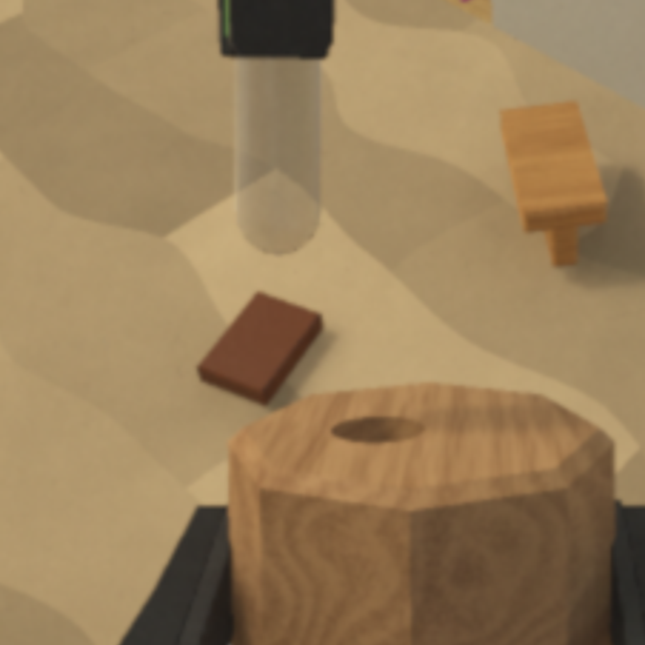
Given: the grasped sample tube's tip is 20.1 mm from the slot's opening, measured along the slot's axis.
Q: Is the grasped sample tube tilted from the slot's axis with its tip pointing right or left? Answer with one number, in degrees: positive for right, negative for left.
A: -1

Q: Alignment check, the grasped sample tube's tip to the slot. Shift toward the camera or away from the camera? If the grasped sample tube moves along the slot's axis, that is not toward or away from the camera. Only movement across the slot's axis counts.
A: toward

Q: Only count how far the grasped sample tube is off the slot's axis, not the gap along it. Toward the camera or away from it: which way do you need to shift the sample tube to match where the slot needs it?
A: Toward

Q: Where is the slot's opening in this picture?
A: (378, 429)

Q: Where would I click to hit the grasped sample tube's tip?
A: (278, 253)

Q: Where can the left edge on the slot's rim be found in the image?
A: (331, 431)

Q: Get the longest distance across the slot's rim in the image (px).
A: 94

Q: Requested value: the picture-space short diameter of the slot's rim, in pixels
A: 27

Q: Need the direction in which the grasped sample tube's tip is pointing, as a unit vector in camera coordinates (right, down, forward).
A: [-0.01, 0.99, 0.10]

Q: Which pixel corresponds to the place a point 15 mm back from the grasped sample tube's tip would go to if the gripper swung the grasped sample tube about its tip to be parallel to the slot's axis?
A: (276, 124)

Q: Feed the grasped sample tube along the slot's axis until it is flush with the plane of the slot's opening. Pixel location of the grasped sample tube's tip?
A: (281, 422)
